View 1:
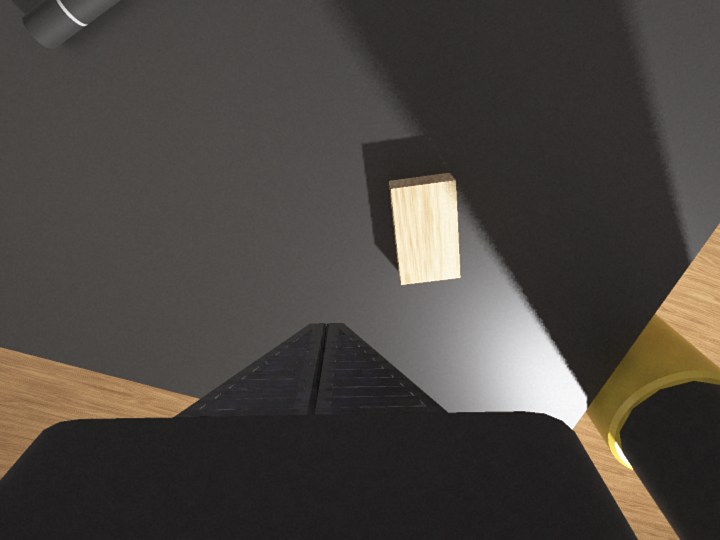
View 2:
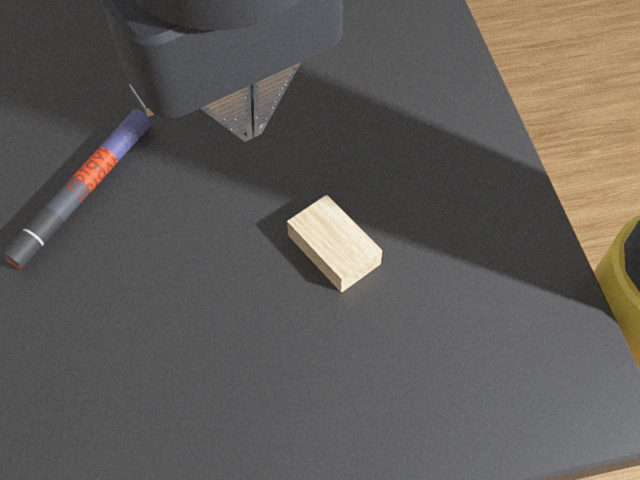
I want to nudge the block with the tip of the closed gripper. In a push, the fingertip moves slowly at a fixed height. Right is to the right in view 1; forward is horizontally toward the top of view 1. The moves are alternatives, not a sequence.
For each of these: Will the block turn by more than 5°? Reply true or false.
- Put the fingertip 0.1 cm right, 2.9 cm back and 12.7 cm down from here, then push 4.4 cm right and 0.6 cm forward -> true
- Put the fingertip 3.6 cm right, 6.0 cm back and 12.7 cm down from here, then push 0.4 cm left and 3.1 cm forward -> true
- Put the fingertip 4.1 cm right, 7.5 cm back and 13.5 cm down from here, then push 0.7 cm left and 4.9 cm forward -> true
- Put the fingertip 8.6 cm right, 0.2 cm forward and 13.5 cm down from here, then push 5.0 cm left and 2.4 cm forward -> true
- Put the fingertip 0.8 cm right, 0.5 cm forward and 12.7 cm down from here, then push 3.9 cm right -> true
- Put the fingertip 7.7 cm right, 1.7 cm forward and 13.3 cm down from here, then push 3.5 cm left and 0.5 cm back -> true
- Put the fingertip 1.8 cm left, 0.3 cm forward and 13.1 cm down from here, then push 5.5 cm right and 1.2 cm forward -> true
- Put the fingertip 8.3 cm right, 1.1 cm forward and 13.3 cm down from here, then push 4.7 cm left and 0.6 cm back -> true
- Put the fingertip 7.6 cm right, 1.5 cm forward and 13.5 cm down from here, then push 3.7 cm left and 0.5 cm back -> true
